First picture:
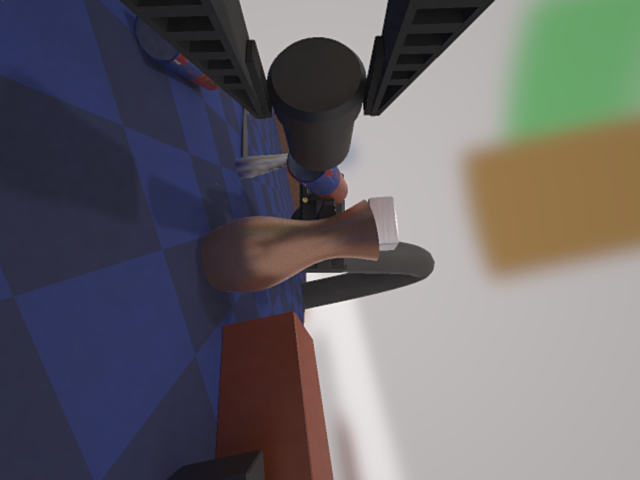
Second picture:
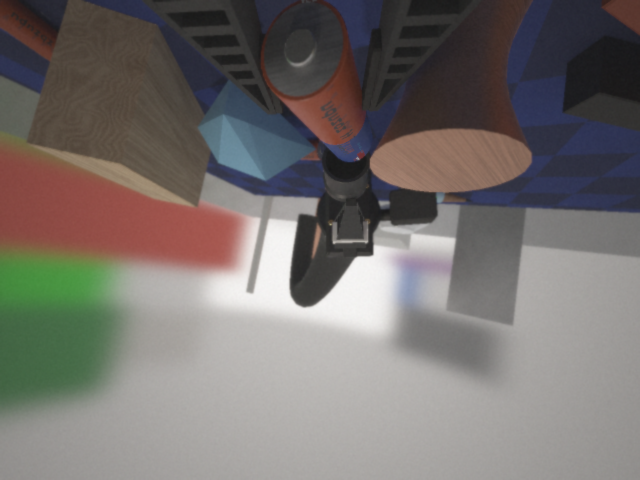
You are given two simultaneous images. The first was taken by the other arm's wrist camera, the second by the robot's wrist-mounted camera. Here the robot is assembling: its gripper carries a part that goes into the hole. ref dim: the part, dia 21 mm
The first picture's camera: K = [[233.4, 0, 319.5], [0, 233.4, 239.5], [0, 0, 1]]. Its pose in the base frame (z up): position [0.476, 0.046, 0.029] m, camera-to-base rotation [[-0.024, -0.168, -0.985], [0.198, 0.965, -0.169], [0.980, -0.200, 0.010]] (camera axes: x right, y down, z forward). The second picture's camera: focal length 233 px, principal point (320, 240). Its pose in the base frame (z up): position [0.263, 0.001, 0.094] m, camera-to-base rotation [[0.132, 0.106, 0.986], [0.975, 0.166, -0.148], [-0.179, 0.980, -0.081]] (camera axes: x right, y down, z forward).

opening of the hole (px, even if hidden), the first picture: (319, 143)
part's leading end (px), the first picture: (307, 160)
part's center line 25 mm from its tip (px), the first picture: (320, 174)
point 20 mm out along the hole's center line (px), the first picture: (320, 166)
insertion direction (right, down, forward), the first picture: [-0.02, -0.20, -0.98]
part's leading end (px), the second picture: (351, 140)
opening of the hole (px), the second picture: (346, 159)
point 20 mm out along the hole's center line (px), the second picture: (346, 140)
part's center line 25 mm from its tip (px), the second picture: (341, 123)
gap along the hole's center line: 8.8 mm
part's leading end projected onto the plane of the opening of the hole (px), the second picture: (351, 149)
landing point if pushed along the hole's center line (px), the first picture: (305, 149)
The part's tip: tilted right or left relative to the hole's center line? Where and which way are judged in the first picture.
left
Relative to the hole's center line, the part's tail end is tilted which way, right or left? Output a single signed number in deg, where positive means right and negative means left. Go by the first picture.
13
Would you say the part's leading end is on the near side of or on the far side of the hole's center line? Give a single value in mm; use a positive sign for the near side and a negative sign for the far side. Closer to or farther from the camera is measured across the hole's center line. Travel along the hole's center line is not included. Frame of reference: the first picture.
2.3
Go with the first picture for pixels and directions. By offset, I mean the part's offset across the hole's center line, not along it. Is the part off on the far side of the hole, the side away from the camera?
No
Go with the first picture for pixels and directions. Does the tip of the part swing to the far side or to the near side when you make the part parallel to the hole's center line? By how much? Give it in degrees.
10° to the far side
